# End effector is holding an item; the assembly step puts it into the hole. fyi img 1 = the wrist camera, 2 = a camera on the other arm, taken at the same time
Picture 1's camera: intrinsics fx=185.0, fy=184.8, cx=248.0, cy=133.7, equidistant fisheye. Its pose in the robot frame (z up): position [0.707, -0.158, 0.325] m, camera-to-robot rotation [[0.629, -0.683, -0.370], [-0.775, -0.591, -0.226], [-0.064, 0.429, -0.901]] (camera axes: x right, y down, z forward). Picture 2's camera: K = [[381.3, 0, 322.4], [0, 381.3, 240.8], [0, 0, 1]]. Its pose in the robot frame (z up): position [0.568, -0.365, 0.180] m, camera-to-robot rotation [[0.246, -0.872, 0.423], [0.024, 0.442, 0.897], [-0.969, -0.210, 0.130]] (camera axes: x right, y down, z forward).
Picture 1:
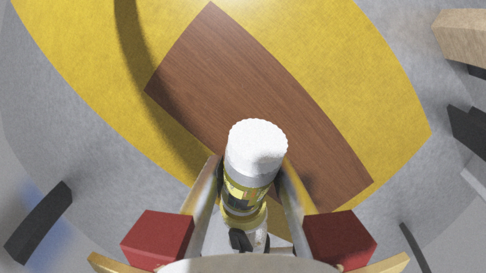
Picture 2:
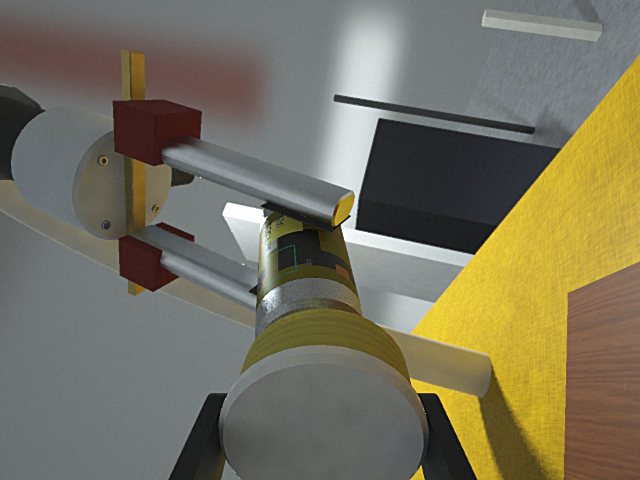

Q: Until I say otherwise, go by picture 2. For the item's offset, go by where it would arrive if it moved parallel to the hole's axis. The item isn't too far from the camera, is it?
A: No, it isn't.
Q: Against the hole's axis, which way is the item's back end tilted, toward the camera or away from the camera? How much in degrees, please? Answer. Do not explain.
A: toward, 15.7°
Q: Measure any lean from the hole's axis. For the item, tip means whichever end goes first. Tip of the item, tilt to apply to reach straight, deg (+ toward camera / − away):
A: 15.7°
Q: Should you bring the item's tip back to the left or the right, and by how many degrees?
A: The left, 8.8°
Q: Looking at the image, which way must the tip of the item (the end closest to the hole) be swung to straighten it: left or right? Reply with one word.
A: left
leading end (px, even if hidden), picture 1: (240, 198)
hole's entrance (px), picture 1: (242, 203)
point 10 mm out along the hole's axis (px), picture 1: (241, 198)
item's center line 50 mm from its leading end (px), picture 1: (249, 171)
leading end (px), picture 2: (311, 341)
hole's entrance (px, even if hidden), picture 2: (325, 379)
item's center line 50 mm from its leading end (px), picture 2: (302, 252)
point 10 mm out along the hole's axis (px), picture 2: (325, 358)
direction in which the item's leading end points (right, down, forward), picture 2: [0.10, 0.60, -0.79]
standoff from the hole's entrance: 17.1 mm
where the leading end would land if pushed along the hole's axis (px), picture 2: (308, 374)
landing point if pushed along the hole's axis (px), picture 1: (242, 207)
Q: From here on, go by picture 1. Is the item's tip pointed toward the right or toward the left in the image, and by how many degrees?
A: Toward the left, 11.8°
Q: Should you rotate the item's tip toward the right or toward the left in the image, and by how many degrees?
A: Toward the right, 11.8°
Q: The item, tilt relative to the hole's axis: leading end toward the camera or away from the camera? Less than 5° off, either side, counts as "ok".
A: away
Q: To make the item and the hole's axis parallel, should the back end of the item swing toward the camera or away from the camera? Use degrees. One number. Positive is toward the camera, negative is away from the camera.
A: -13.6
